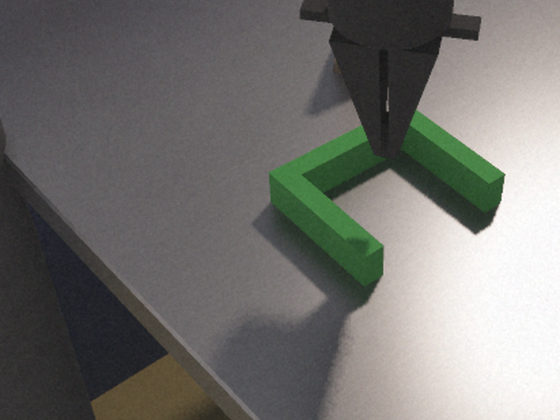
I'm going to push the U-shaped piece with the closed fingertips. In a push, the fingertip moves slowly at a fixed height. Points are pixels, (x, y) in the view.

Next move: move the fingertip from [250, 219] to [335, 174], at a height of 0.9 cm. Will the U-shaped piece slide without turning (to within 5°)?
No.
